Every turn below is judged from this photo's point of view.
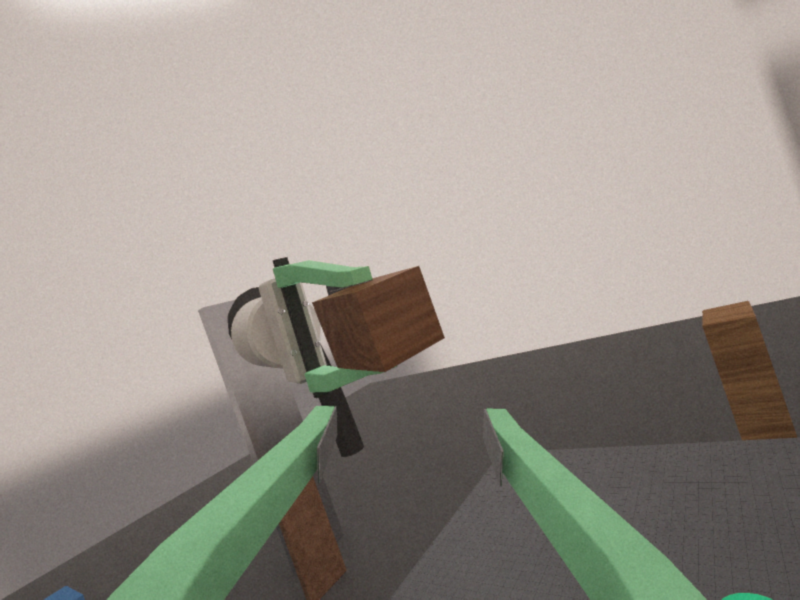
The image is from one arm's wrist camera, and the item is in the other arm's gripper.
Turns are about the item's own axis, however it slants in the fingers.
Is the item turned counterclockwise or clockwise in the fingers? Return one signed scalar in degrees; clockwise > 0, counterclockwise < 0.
-5
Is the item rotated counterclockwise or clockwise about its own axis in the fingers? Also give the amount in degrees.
5 deg counterclockwise
